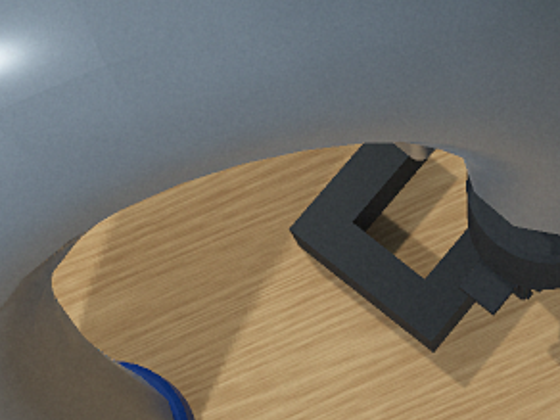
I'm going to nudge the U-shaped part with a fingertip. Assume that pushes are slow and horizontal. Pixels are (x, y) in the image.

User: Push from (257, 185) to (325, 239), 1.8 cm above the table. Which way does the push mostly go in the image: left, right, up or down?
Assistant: right

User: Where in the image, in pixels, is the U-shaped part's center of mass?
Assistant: (405, 241)

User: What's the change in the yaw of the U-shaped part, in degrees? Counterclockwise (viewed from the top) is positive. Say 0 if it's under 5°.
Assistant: 9
